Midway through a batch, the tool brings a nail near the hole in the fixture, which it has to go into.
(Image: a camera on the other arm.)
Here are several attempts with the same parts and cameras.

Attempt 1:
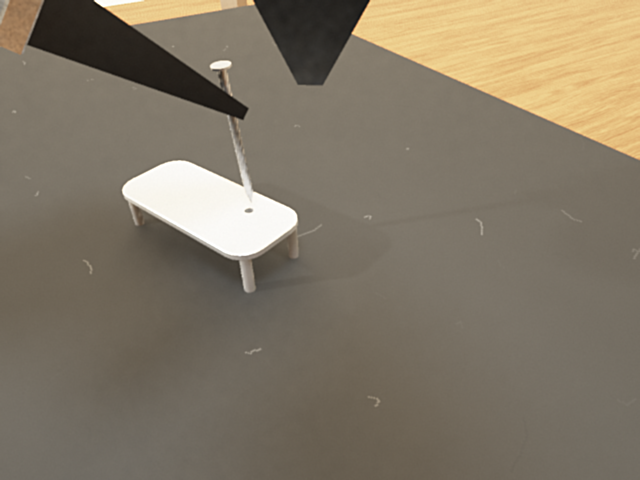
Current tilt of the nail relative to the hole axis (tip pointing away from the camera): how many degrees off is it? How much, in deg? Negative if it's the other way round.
+1
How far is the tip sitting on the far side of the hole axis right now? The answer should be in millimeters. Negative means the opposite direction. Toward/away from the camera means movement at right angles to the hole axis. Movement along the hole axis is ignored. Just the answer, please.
+3
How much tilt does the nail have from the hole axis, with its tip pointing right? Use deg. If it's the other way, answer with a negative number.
+4
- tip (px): (251,202)
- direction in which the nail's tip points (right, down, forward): [0.10, 0.77, 0.63]
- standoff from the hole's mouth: 2 mm

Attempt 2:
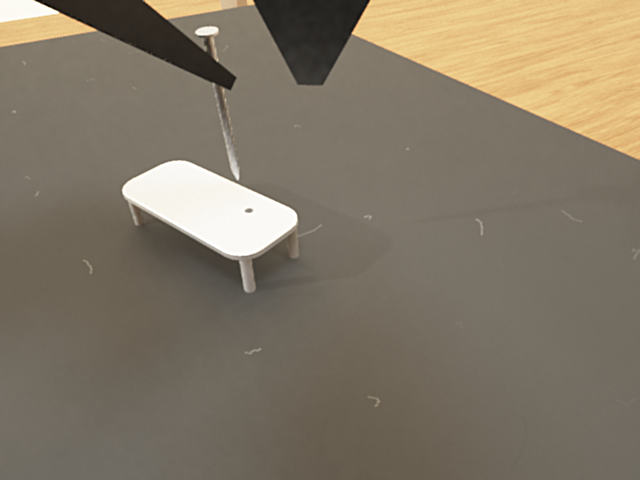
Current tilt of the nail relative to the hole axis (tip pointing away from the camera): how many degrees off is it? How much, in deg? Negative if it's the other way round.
+4
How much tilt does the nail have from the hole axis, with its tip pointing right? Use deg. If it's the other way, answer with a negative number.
+2
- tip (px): (237,179)
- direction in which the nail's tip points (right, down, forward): [0.06, 0.73, 0.68]
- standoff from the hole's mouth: 17 mm

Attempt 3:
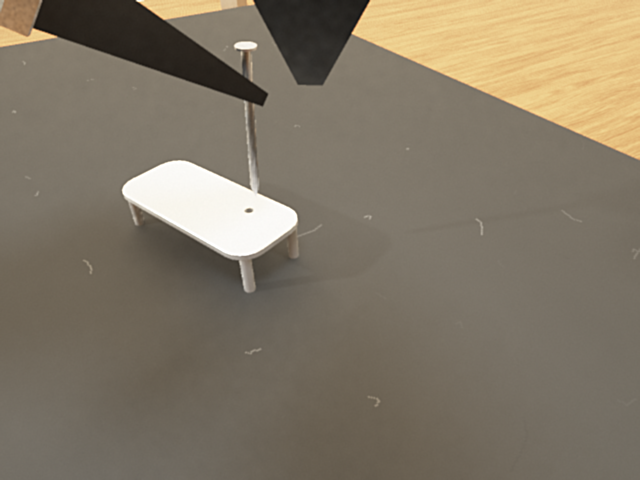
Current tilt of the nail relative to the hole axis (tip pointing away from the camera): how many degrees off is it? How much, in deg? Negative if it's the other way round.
+1
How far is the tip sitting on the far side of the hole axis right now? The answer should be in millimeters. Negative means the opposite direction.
-7
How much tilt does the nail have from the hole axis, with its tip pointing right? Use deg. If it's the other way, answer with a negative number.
-3
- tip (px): (255,196)
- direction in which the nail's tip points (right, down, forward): [-0.02, 0.78, 0.62]
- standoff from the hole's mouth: 12 mm

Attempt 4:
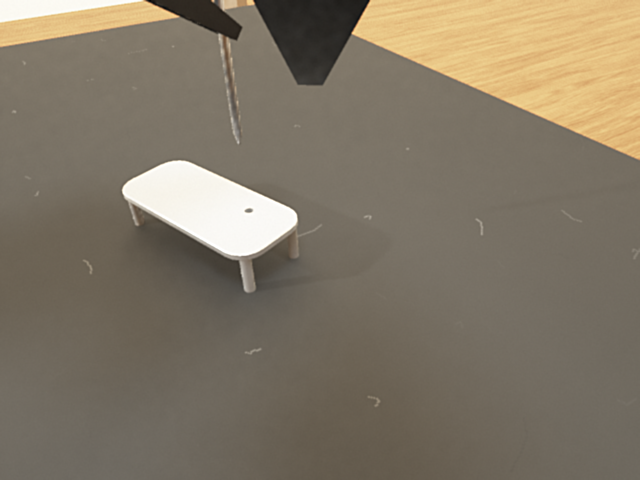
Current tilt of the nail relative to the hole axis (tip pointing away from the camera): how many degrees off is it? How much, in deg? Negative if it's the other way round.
0
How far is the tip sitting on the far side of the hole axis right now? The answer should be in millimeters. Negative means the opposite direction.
0
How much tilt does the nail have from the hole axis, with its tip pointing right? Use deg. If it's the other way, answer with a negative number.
0
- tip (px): (239,144)
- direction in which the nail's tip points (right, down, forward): [0.03, 0.79, 0.61]
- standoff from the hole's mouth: 34 mm

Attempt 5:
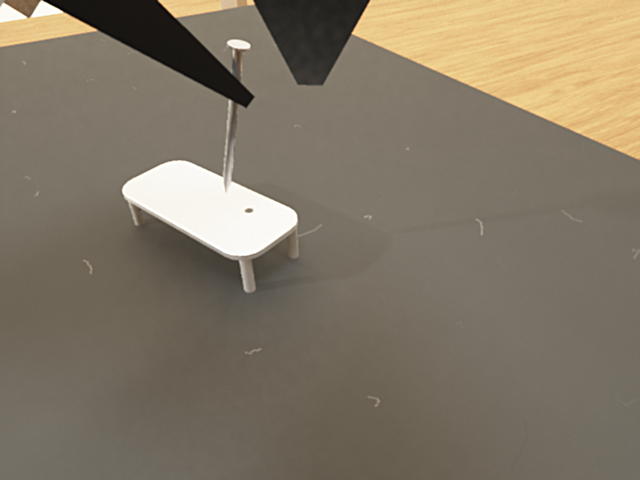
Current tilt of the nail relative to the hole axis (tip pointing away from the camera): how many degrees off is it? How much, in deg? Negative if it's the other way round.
+4
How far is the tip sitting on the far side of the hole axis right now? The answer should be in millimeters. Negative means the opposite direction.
-5
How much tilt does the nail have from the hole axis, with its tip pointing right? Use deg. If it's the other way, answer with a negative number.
-12
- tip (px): (226,193)
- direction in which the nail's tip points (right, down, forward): [-0.19, 0.76, 0.63]
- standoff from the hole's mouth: 14 mm

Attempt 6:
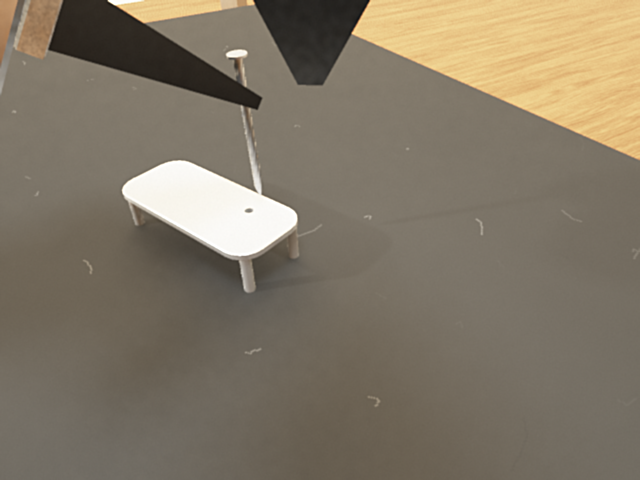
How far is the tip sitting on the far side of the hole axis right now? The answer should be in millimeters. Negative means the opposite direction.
+3
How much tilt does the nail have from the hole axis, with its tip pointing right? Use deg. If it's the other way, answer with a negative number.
+2
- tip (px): (260,195)
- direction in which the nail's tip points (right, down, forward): [0.07, 0.78, 0.62]
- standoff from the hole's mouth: 6 mm

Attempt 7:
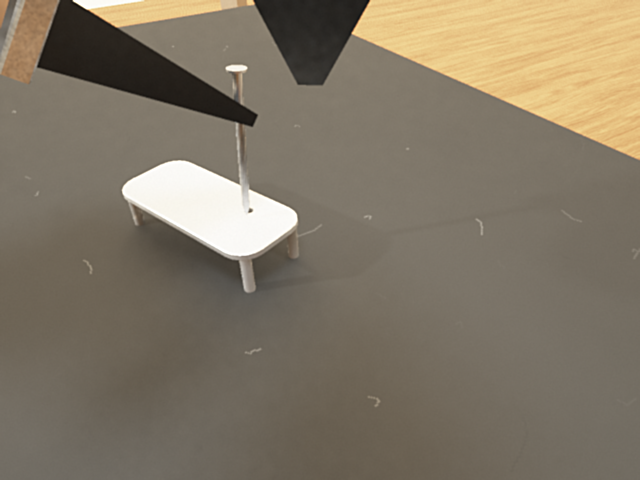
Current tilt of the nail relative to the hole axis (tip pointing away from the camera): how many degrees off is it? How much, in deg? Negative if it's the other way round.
-4
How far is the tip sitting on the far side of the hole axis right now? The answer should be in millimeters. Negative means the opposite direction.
-6
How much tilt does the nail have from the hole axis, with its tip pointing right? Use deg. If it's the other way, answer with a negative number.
-4
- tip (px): (246,215)
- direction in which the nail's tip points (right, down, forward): [-0.02, 0.83, 0.55]
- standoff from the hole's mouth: 2 mm

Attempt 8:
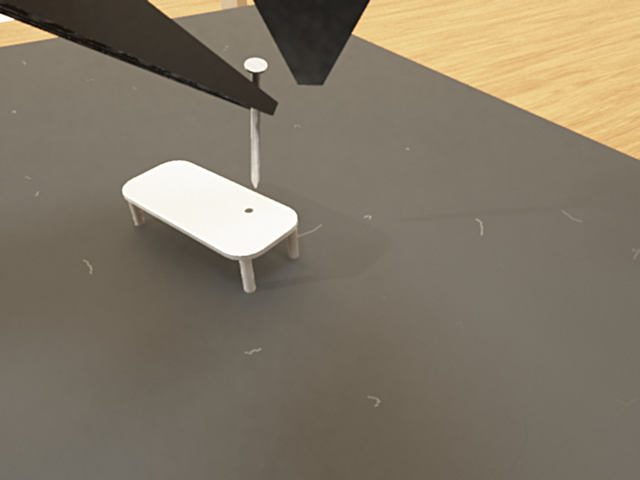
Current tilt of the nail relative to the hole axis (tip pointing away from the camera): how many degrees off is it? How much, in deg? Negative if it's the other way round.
+17
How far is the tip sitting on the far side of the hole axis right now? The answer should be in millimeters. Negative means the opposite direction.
+4
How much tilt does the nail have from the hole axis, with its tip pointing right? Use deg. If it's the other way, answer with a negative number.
-5
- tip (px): (255,187)
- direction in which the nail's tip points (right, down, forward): [-0.10, 0.59, 0.80]
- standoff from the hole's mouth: 9 mm
